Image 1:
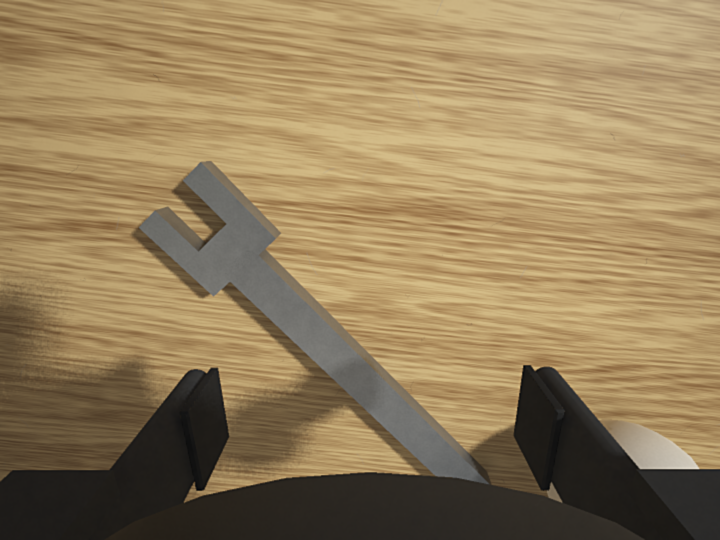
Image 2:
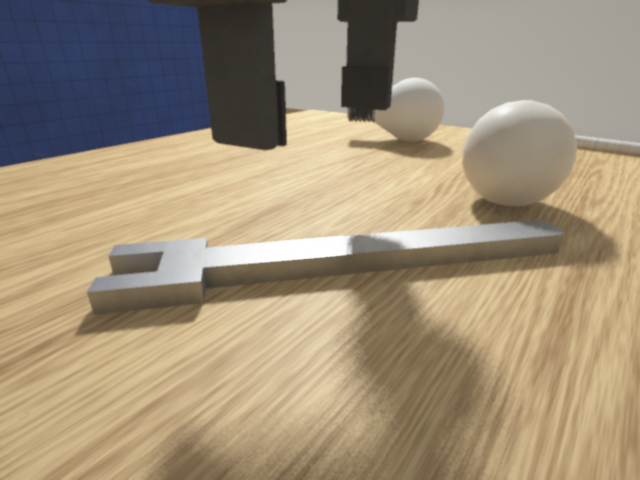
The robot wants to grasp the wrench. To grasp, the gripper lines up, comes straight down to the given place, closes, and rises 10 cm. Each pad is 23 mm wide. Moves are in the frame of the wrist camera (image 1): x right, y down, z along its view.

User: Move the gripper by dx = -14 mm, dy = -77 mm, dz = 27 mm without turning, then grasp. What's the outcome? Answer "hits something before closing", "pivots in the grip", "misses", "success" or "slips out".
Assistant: hits something before closing

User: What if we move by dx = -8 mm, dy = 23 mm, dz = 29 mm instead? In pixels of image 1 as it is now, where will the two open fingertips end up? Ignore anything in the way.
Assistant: (231, 437) and (459, 436)
